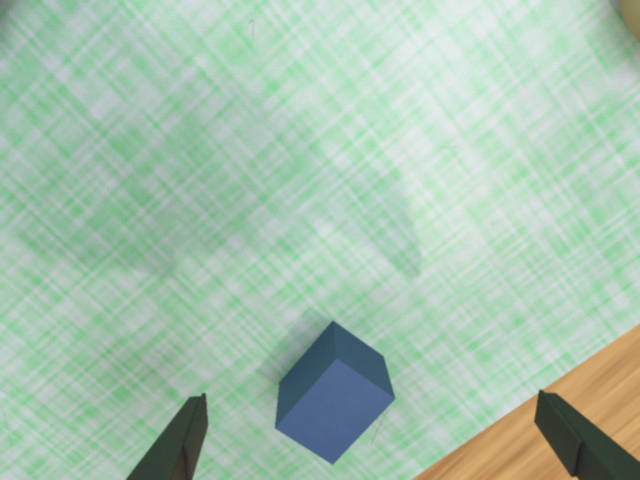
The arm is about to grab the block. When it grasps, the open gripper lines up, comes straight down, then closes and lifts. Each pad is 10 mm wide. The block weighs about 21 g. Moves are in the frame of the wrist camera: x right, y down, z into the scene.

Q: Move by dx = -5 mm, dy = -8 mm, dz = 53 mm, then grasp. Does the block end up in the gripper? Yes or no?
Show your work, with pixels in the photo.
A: Open fingertips: [227, 334] and [457, 332]
Their height above the table: 11 mm
Way in: clear.
The fingers overlap it by 16 mm from their tips.
They only catch its edge, so the first finger pushes it aside.
Answer: No

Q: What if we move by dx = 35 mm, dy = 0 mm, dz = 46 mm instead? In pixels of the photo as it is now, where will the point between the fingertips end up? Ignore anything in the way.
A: [459, 361]

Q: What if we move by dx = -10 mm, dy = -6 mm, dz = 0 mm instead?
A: [334, 384]

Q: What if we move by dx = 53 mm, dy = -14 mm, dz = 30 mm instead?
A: [534, 327]

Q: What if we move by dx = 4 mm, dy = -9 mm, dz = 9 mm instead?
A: [385, 363]

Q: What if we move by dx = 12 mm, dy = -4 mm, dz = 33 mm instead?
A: [399, 359]

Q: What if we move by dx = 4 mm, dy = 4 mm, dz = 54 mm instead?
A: [369, 367]

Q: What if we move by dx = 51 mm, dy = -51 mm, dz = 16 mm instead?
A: [547, 206]
